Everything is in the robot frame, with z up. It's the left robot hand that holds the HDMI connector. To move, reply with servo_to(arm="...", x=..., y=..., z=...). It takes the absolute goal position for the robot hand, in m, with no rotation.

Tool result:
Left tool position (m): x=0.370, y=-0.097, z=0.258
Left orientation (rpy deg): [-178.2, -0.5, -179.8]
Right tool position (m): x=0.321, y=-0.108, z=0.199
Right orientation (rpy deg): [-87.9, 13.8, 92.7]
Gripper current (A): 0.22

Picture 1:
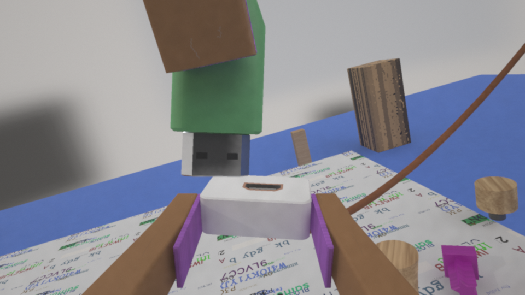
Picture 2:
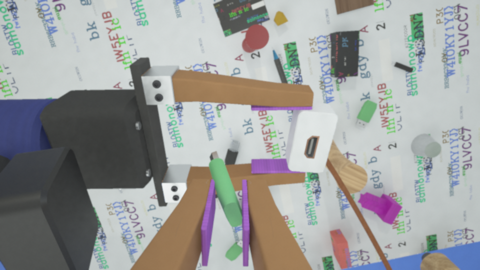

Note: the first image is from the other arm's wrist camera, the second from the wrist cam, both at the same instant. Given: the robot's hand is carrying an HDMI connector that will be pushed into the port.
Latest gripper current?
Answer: 0.22 A
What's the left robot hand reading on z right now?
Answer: 0.258 m
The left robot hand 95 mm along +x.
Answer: servo_to(arm="left", x=0.465, y=-0.097, z=0.258)
